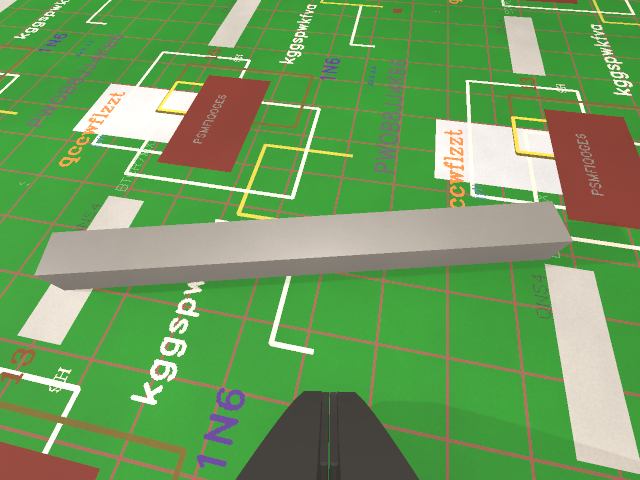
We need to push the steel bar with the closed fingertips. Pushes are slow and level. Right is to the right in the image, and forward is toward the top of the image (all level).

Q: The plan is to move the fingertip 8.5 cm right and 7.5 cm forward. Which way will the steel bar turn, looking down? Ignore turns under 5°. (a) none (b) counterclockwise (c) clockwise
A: b
